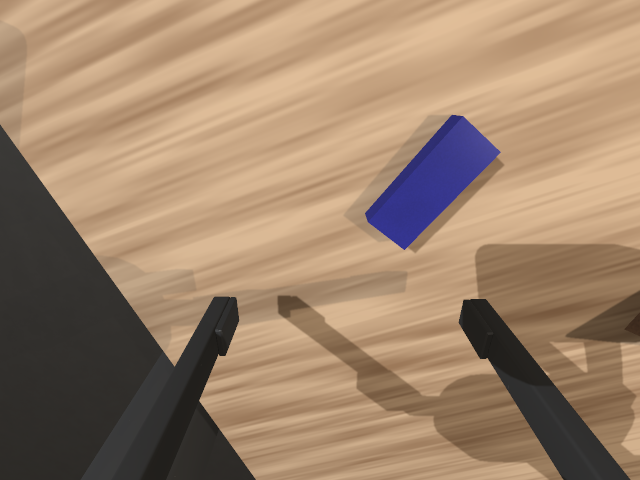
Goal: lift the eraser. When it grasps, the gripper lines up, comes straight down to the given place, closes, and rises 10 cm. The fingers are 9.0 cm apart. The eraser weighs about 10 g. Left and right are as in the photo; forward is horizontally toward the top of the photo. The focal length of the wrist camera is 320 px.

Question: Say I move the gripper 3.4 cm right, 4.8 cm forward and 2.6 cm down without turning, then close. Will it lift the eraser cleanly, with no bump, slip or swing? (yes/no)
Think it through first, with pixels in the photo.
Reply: Open fingertips: [322, 178] and [539, 179]
Their height above the table: 0.4 cm
Way in: clear.
The fingers overlap it by 0.8 cm from their tips.
Width at the pads: 2.9 cm
Once gripped, the pads press on it head-on.
Weight: about 10 g
Center of mass: [427, 185], 0.3 cm horizontally from the middle of where it's gripped
The pads can hold that.
Answer: yes

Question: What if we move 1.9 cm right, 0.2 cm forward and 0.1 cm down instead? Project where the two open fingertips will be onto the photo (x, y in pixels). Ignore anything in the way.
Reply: [284, 303] and [506, 305]

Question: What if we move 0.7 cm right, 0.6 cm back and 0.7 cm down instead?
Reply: [258, 309] and [467, 311]

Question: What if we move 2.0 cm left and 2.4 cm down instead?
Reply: [208, 278] and [398, 279]

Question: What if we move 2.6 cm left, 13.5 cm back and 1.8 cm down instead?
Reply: [226, 468] and [369, 470]
